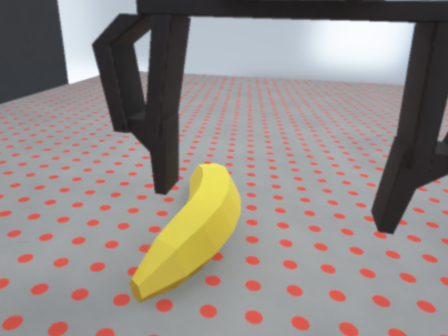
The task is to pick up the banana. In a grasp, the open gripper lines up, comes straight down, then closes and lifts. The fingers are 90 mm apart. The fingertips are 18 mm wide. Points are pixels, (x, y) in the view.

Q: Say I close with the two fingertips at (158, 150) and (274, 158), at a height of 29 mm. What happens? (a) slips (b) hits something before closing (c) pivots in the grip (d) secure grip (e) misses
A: e
